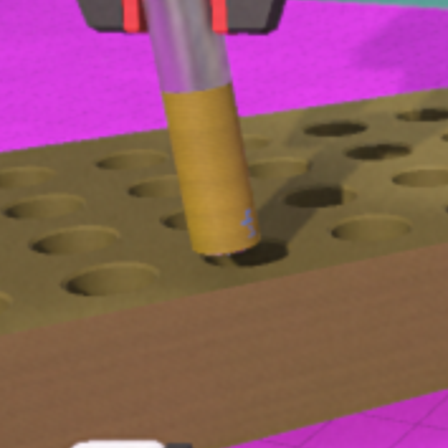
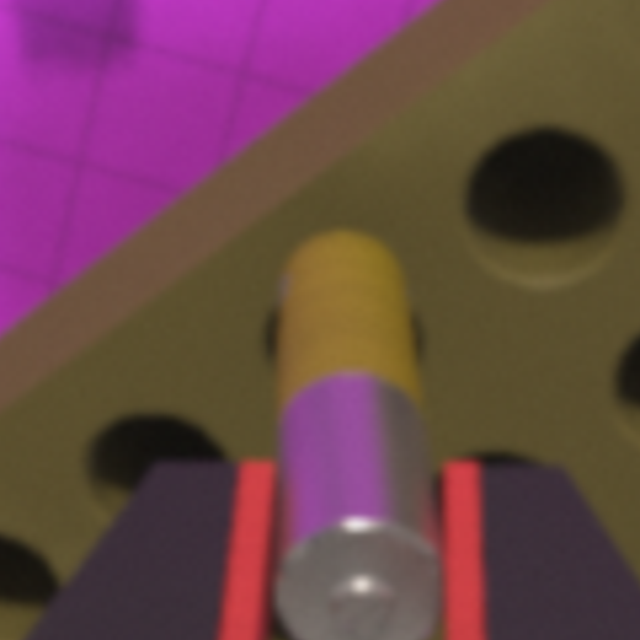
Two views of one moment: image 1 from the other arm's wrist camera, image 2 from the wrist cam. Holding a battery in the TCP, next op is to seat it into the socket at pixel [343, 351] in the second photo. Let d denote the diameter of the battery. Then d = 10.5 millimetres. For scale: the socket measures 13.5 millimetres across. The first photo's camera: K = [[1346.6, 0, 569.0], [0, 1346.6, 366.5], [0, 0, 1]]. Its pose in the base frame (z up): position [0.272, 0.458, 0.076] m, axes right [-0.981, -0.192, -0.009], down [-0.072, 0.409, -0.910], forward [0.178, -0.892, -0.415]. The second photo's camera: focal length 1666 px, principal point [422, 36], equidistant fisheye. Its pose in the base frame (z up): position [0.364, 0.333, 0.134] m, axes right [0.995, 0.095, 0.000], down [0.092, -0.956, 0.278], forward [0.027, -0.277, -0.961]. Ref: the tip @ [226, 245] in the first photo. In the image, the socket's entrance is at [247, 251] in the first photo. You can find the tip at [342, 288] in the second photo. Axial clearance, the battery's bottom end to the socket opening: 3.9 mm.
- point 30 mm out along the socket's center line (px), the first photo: [225, 65]
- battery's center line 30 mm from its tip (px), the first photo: [189, 50]
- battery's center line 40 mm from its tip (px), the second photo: [359, 560]
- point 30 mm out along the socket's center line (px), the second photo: [325, 541]
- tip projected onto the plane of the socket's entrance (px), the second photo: [344, 269]
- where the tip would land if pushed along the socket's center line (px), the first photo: [229, 268]

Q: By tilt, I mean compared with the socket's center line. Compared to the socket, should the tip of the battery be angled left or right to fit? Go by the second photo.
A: Right.

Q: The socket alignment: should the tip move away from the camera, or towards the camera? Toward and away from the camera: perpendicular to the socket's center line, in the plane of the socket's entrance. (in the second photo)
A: away

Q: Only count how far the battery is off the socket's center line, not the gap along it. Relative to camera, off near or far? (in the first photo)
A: Near

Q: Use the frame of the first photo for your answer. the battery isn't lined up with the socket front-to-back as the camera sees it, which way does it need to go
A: back, away from the camera
